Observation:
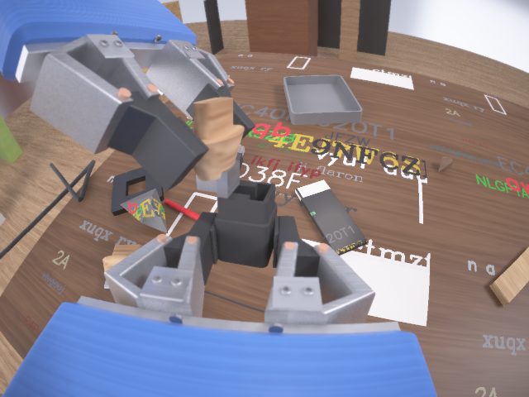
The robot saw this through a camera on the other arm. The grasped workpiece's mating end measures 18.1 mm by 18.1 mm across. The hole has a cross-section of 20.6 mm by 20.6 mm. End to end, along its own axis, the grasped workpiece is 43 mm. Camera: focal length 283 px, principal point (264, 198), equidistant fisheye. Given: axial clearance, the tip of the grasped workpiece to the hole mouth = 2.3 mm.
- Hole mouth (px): (247, 190)
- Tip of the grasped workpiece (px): (216, 189)
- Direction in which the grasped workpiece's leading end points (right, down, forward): [-0.03, 0.91, 0.42]
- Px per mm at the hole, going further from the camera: 0.8
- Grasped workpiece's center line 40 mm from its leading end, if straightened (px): (214, 107)
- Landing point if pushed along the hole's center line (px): (217, 193)

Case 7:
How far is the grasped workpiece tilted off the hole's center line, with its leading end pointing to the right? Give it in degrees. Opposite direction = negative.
0

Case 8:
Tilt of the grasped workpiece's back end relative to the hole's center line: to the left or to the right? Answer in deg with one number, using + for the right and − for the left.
0

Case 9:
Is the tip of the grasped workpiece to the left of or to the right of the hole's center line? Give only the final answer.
Left

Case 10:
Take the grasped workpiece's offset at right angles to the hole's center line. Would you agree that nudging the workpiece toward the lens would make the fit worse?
Yes

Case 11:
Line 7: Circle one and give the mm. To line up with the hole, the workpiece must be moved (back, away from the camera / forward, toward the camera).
Back, away from the camera, 3.3 mm

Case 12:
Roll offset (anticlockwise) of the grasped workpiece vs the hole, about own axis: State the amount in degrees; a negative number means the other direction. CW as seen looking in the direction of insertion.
-1

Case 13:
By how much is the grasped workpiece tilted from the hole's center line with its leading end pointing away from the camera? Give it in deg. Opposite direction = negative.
-1
